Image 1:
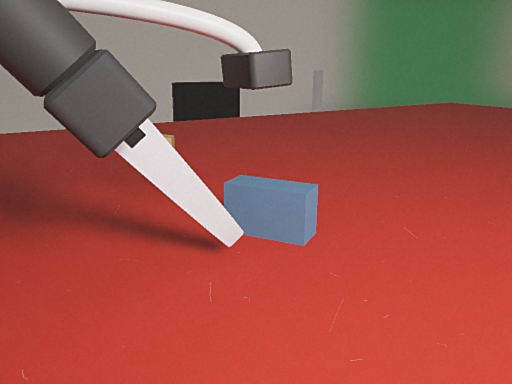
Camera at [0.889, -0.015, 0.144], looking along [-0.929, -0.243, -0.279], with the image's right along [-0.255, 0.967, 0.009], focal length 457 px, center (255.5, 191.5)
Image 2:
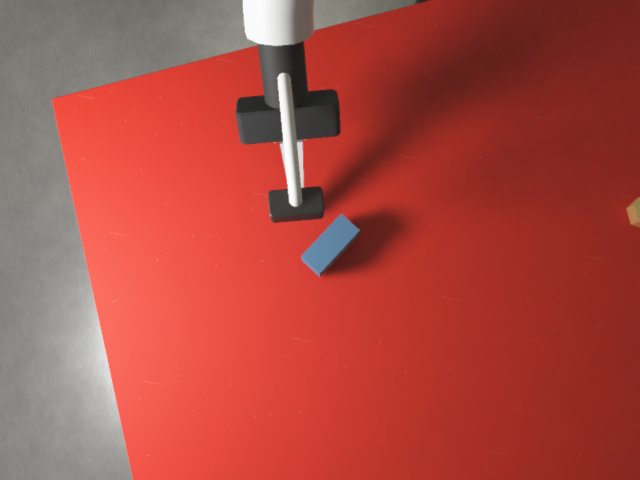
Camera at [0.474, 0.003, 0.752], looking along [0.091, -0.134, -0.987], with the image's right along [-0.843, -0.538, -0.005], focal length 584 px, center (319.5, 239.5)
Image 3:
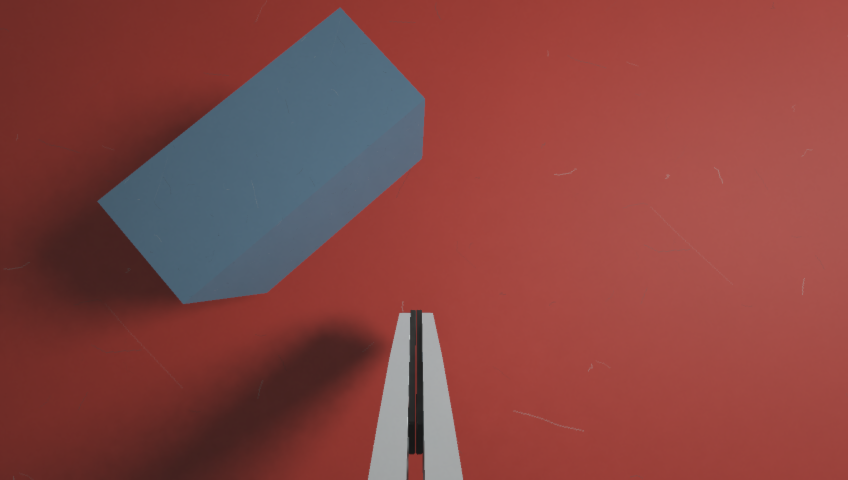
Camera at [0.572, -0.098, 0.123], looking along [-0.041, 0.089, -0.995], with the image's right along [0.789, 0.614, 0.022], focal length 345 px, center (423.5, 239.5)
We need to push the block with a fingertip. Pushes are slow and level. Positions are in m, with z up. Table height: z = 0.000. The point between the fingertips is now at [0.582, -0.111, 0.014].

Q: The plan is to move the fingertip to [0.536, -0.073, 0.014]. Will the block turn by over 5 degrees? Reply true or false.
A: true

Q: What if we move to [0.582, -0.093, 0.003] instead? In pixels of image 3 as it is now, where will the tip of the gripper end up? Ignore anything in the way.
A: [447, 279]

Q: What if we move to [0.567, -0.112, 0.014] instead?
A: [376, 297]
